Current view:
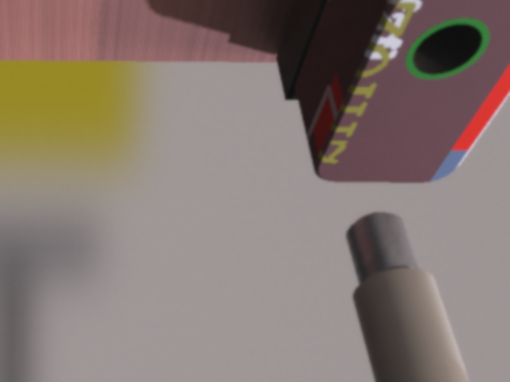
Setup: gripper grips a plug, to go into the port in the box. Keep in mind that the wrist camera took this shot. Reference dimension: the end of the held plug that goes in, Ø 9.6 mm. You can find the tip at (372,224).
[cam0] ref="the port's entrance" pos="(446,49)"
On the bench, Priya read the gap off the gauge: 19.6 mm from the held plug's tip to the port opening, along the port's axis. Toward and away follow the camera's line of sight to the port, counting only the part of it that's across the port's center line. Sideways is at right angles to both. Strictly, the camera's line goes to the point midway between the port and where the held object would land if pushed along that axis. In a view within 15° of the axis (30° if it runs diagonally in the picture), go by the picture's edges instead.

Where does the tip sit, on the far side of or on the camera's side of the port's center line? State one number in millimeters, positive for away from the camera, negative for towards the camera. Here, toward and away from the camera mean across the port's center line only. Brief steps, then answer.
Tip at (372,224), port at (446,49)
Gap along the axis ≈ 19.6 mm
Pushed straight in, it lands at (350,141)
Its miss has a component of 51.4 px away from the camera
Scale that way ≈ 3.75 px/mm
Offset = 51.4 / 3.75 = 13.7 mm
Answer: 13.7
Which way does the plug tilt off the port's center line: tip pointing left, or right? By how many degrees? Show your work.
Tip at (372,224)
20 mm back along its center line: (402,320)
If it were straight, that would be at (399,322)
The difference has a component of 3.5 px right
At about 6.74 px/mm, that's 3.5 / 6.74 = 0.5 mm
Its tail end leans asin(0.5 / 20) = 1° that way, so its tip points left
Answer: Left, 1°
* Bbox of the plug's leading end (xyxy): [352, 211, 393, 235]
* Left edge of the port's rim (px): (413,63)
